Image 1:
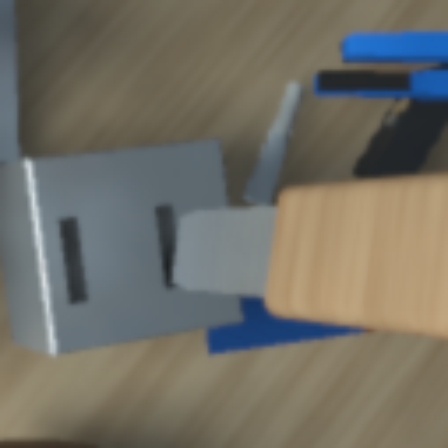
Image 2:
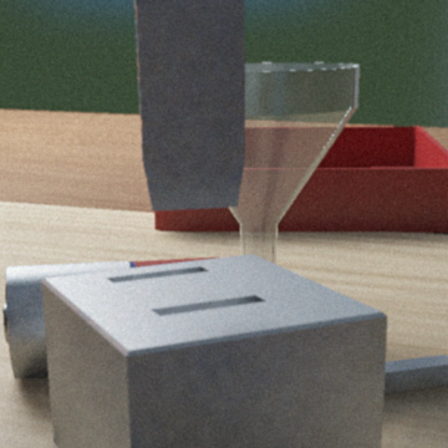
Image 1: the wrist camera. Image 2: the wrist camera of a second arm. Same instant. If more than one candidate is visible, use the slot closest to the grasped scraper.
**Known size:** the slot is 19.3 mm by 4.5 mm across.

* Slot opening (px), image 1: [169, 246]
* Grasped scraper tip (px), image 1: [177, 249]
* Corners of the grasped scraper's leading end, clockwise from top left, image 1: [180, 217], [184, 218], [175, 282], [171, 281]
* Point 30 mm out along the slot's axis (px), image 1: [229, 246]
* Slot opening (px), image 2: [209, 305]
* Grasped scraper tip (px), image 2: [194, 208]
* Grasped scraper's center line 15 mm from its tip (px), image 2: [192, 114]
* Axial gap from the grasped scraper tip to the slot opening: 0.0153 m
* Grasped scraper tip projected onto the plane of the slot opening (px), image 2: [196, 298]
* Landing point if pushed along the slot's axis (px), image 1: [150, 249]
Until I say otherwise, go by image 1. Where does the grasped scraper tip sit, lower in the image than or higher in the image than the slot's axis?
Lower
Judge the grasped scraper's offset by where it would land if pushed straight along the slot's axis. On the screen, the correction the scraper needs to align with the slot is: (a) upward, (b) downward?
(a) upward
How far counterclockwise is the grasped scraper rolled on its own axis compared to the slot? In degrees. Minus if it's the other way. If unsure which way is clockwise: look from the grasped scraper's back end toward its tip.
-16
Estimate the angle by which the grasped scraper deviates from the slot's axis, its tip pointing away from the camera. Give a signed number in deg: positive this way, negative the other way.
-1
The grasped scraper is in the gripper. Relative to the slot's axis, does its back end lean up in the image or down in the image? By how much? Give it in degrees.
0 degrees
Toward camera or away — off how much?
4.8 mm toward the camera.
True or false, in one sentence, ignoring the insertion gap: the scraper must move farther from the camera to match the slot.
True, it must move farther from the camera.
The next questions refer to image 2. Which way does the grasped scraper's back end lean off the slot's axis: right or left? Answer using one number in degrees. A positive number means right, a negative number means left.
0
